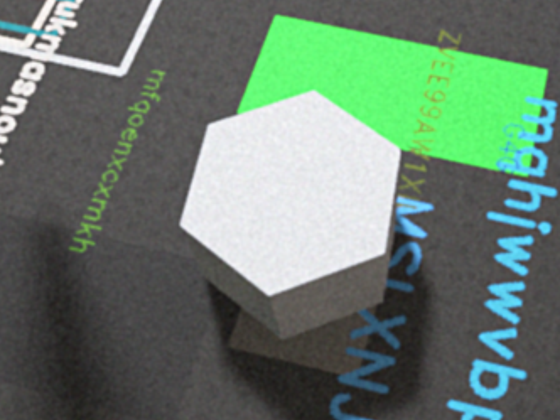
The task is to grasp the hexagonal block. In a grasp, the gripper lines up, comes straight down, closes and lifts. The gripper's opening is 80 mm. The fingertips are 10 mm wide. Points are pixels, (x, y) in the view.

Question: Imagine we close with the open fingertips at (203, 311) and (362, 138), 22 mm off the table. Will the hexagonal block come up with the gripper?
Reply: Yes
